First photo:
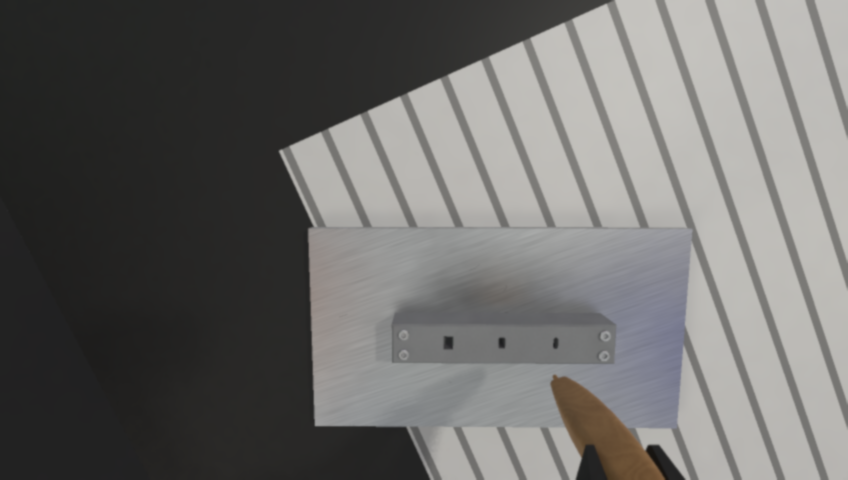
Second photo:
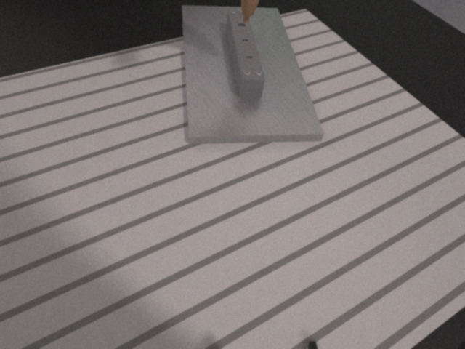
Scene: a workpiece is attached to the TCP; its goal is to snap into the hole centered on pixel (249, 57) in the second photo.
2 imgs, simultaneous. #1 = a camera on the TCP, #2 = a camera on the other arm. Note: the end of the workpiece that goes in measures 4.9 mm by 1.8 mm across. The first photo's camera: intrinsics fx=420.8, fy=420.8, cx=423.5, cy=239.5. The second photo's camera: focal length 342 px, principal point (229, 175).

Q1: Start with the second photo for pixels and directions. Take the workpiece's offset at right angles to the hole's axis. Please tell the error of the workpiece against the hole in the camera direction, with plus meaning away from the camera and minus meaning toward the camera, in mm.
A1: +6.1 mm
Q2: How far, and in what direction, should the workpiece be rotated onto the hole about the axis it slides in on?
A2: 20 degrees clockwise
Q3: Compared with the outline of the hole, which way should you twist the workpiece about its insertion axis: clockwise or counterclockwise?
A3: Twist it clockwise.
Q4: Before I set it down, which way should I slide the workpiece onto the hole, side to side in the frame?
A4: Right
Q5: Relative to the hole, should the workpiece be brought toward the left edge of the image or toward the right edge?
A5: It should be brought toward the right edge.
